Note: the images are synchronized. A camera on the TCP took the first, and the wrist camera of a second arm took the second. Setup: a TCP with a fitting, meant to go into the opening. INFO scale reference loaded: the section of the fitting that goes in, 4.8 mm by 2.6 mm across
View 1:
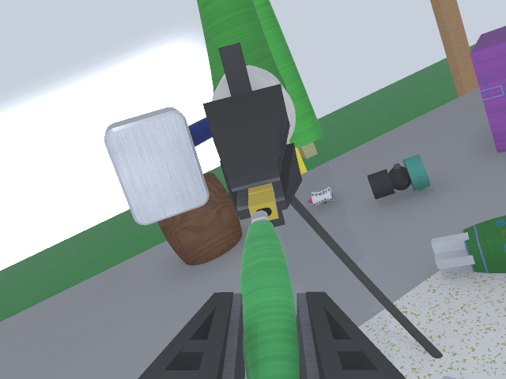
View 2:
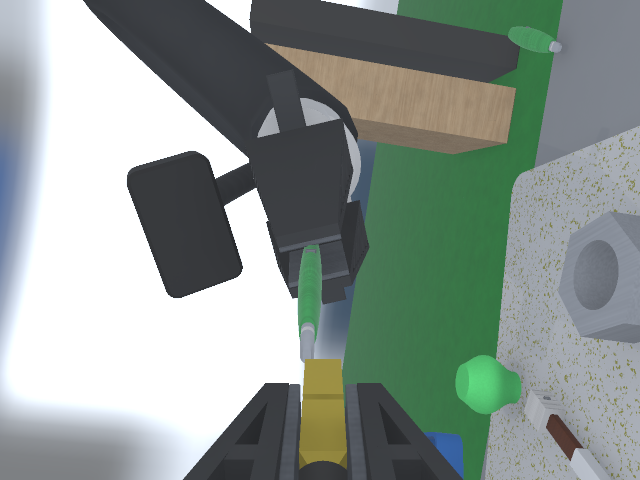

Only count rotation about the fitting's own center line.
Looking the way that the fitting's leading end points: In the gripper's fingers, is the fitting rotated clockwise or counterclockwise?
counterclockwise
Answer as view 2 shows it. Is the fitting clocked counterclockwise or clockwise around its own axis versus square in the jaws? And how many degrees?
clockwise, 13°
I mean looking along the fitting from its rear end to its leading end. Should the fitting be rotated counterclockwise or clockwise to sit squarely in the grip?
clockwise
